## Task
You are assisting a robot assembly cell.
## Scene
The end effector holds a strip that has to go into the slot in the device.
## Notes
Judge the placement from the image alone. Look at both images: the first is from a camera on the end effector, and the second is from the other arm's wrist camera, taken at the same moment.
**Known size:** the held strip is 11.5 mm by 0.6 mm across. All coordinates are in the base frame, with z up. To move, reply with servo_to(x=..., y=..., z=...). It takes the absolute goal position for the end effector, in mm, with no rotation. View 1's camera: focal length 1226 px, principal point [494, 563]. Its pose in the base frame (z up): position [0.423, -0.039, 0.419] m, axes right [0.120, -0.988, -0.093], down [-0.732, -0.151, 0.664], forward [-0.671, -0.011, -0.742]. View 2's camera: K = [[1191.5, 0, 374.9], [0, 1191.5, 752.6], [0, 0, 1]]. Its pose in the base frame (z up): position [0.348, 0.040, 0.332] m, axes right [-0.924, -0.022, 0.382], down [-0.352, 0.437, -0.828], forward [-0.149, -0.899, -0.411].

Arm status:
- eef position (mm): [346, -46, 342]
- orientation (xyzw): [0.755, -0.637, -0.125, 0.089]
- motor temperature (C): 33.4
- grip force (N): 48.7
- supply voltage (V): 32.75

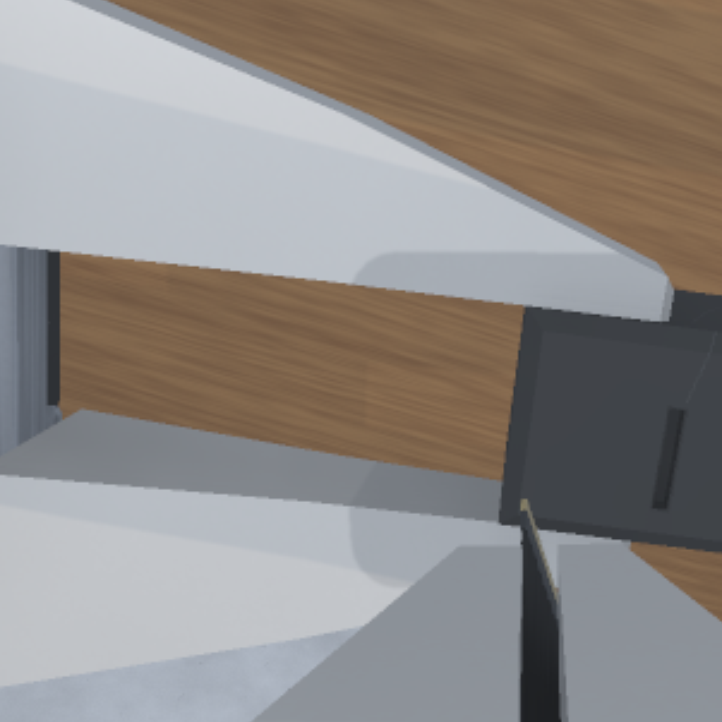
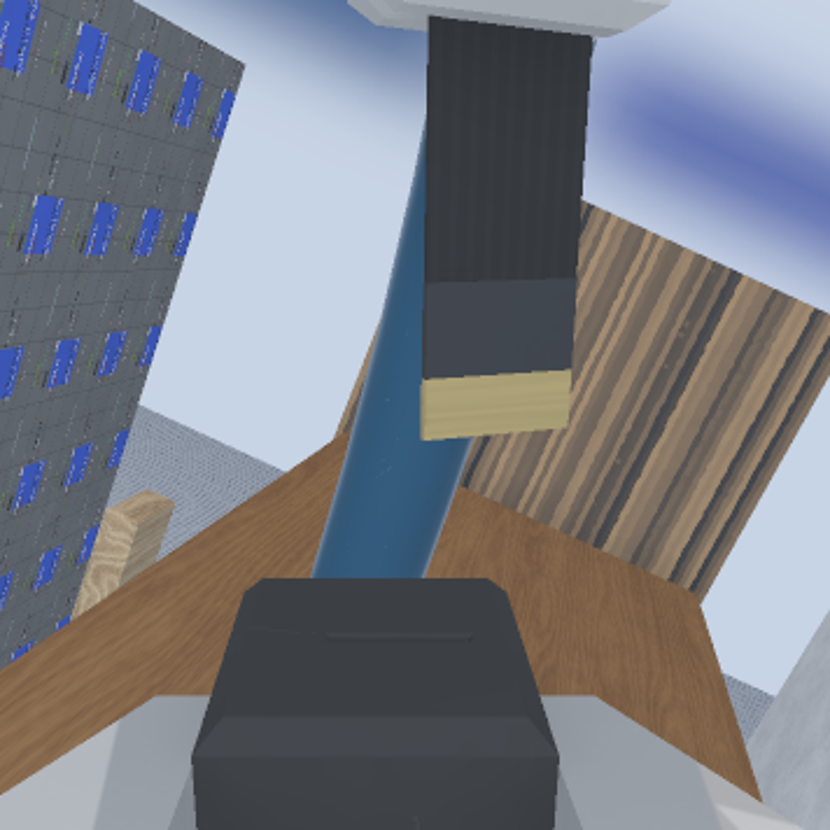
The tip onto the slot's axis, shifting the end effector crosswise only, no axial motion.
servo_to(x=352, y=-61, z=339)

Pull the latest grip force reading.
48.7 N
